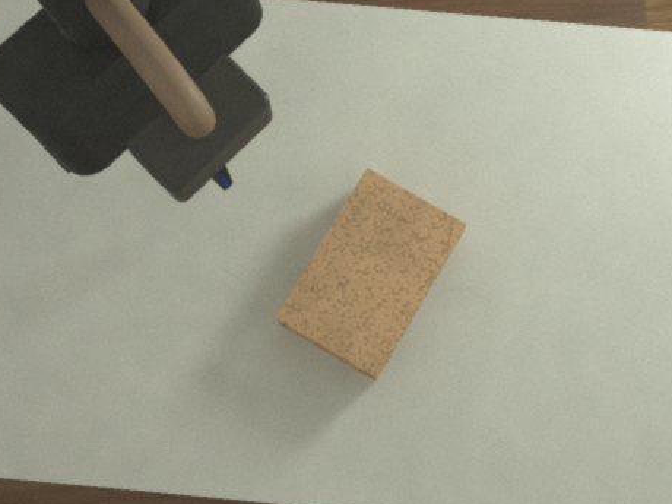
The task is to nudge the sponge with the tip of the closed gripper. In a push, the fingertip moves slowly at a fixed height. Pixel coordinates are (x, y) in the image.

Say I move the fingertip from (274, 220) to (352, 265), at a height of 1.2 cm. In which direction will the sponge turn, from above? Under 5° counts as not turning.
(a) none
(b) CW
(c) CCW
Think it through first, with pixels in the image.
In the image, it goes mostly right.
The center of mass is at (371, 275).
The push's line passes through the center of mass.
Pushing right, through the center of mass, slides it with almost no turn.
Answer: a
